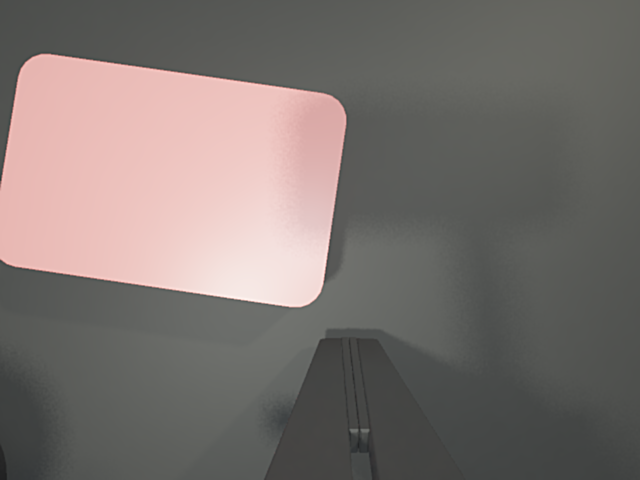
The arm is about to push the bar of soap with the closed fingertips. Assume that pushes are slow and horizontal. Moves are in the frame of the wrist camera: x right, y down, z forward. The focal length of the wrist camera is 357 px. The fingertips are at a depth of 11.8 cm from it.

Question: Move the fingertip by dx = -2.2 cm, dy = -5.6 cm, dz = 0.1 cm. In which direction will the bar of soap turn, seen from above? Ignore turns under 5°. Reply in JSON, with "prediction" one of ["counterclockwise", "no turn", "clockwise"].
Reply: {"prediction": "counterclockwise"}
